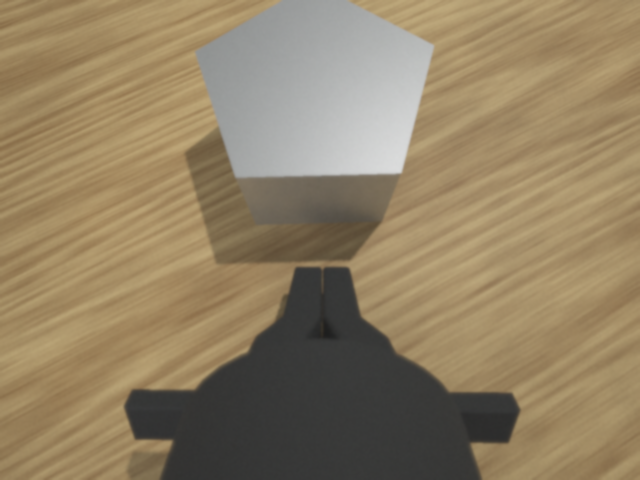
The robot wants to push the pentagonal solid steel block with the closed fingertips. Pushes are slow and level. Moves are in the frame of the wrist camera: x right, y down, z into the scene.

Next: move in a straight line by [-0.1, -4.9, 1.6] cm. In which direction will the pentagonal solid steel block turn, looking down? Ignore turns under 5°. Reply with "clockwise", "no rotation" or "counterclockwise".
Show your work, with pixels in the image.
The push goes from [322, 286] to [318, 159].
In the image, it goes mostly up.
The center of mass is at [316, 117]. Projected to the push's height, it's at [316, 134].
The push's line passes through the center of mass.
Pushing up, through the center of mass, slides it with almost no turn.
Answer: no rotation
